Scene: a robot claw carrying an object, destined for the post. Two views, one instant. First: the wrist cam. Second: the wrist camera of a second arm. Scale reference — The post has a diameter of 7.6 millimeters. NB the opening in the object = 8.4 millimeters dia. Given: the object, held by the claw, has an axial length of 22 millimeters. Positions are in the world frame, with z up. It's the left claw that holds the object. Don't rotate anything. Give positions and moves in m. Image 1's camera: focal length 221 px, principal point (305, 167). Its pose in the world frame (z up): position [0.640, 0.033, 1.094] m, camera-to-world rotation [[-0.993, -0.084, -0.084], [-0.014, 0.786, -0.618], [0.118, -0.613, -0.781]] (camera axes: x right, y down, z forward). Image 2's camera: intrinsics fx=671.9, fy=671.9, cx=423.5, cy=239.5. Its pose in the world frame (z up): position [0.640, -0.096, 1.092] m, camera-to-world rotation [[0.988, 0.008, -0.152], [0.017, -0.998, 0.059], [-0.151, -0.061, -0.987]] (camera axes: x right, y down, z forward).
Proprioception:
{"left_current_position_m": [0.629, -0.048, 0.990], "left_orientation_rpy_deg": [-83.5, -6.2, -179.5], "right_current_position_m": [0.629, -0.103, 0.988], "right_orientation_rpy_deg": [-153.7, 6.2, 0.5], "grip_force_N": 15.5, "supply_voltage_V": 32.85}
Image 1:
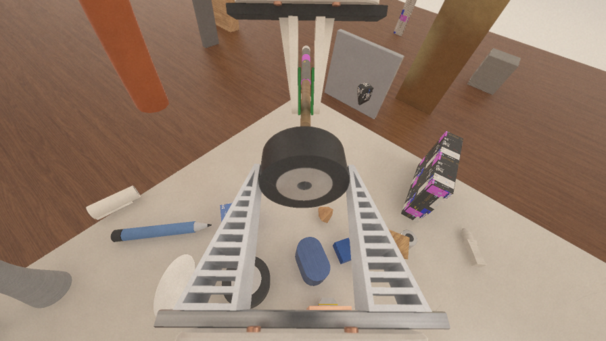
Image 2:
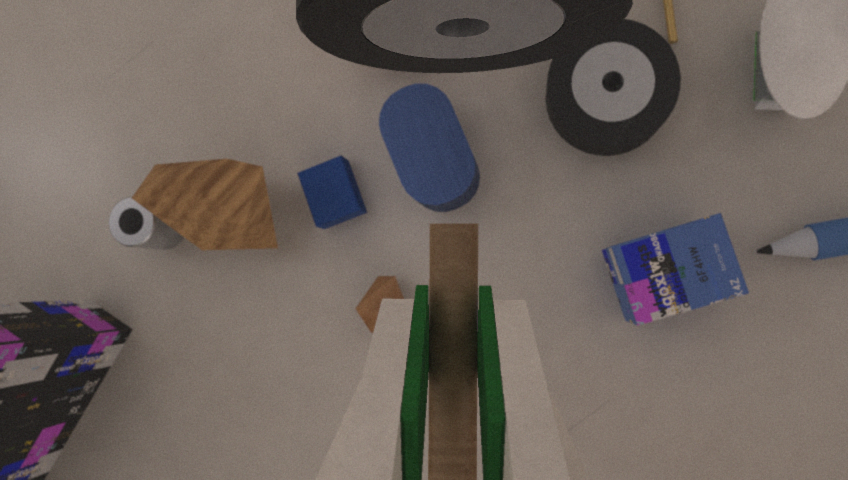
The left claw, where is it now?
[0.629, -0.048, 0.990]

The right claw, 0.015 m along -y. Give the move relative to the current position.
[0.000, -0.015, 0.000]
